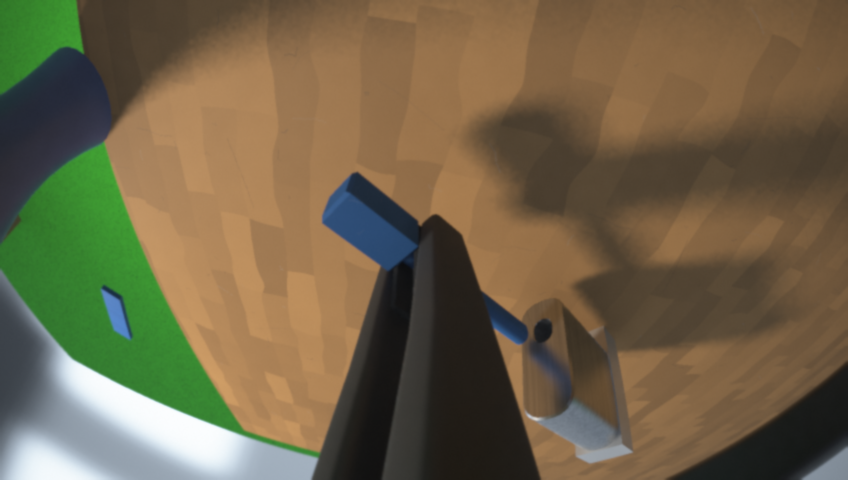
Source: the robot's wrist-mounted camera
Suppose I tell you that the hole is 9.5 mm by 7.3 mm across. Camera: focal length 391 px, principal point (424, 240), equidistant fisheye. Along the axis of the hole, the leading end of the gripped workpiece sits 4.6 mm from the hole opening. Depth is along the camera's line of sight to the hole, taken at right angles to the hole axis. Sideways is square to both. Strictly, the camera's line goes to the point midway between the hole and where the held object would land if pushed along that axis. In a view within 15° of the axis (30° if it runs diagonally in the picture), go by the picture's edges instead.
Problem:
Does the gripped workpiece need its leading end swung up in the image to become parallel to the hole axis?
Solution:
No

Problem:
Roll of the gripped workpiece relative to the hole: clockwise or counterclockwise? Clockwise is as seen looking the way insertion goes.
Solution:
Counterclockwise

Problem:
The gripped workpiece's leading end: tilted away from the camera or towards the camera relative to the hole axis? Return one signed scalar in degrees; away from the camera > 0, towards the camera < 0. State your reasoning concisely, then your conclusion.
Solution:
If it were straight, the gripped workpiece would be seen about 44° from end-on
It's seen about 46° from end-on
Its rear end leans 46 - 44 = 2° away from the camera, so its leading end points towards the camera
=> -2

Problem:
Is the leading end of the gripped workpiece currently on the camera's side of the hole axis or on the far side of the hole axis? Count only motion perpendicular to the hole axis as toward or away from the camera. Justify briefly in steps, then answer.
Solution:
Leading end at (521, 334), hole at (542, 330)
Gap along the axis ≈ 4.6 mm
Pushed straight in, it lands at (527, 340)
Its miss has a component of 4.2 px away from the camera
Scale that way ≈ 2.05 px/mm
Offset = 4.2 / 2.05 = 2.0 mm
=> Far side

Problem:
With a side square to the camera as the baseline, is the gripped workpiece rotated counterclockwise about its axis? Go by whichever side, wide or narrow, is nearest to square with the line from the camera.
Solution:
No

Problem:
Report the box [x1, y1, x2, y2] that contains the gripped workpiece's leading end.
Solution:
[513, 324, 529, 345]

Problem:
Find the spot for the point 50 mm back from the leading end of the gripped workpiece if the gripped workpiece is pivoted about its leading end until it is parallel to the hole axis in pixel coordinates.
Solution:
(424, 249)
